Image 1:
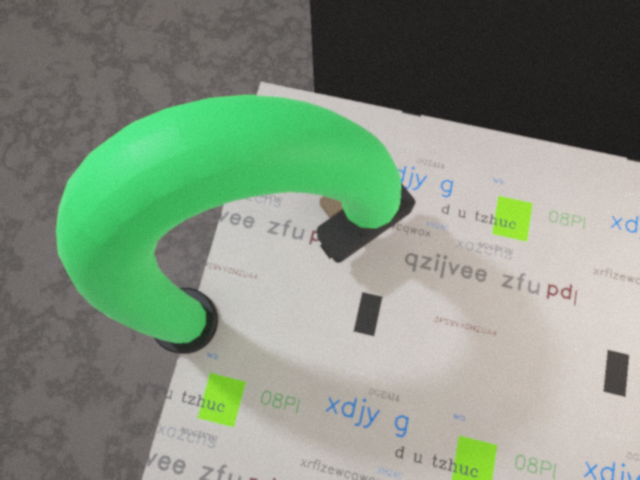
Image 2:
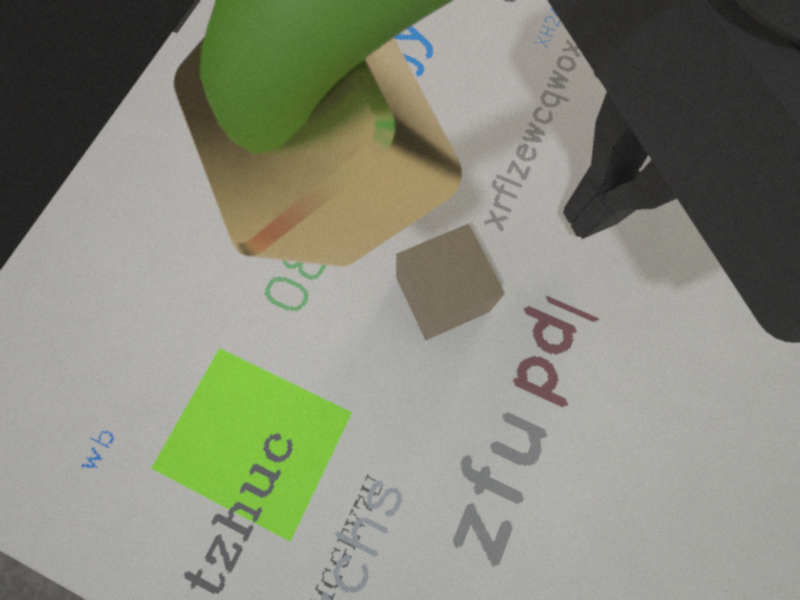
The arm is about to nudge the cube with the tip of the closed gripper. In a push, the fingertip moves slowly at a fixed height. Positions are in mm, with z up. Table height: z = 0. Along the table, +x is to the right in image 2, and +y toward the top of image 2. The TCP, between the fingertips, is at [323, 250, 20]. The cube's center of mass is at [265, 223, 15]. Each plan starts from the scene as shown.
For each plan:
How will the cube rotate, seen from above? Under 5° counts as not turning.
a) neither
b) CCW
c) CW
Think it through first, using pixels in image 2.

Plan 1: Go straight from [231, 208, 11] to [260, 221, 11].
Center of mass: [445, 285]
Path: [359, 324] to [431, 293]
The line of the push goes through the center of mass.
That leaves almost no lever to turn it.
Answer: a

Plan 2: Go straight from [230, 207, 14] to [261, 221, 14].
Center of mass: [445, 285]
Path: [355, 325] to [435, 291]
The line of the push goes through the center of mass.
That leaves almost no lever to turn it.
Answer: a

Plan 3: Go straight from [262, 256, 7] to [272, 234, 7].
Center of mass: [445, 285]
Path: [435, 216] to [460, 265]
Looking along the push, its line passes 11 mm left of the center of mass.
Pushing on the left turns it clockwise.
Answer: c

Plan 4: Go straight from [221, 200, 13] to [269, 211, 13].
Center of mass: [445, 285]
Path: [332, 344] to [456, 316]
Looking along the push, its line passes 13 mm right of the center of mass.
Pushing on the right turns it counterclockwise.
Answer: b
